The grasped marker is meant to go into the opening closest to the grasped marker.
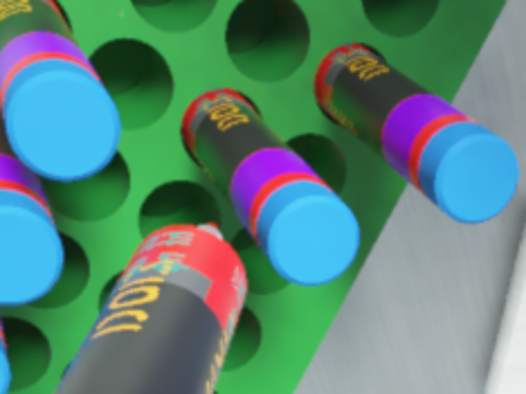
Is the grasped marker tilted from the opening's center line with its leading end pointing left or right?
Right

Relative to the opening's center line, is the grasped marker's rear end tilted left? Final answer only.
Yes

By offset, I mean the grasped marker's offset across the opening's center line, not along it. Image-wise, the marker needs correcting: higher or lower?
Higher

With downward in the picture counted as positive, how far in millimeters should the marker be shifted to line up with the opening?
-3.8 mm

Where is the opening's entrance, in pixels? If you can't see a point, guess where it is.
(128, 84)

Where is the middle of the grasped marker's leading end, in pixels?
(211, 228)

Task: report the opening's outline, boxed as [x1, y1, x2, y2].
[82, 37, 173, 130]

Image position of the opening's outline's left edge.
(82, 89)

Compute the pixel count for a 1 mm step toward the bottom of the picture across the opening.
4.6

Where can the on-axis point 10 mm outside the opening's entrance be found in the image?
(136, 96)

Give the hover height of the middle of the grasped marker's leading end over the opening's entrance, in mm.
83.8

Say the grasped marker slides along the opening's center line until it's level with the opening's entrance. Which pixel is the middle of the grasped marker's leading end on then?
(130, 102)

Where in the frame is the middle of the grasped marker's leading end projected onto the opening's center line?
(210, 206)

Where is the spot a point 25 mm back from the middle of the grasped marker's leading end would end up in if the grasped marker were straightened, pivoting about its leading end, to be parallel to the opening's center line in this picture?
(248, 285)

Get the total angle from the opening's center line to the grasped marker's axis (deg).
22
